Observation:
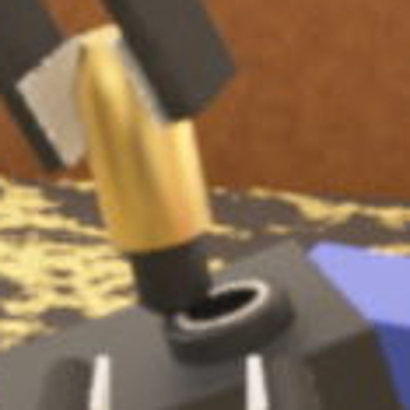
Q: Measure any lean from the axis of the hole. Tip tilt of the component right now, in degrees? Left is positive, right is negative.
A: +7°
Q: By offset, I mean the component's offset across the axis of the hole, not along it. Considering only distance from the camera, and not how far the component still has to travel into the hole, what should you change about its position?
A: Move it closer to the camera
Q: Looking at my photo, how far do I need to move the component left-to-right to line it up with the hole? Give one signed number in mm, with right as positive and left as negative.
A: +6.8 mm
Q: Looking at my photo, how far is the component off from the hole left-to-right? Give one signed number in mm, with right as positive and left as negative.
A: -6.8 mm
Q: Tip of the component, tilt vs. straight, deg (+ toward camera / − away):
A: -5°
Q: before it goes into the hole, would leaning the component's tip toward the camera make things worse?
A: no
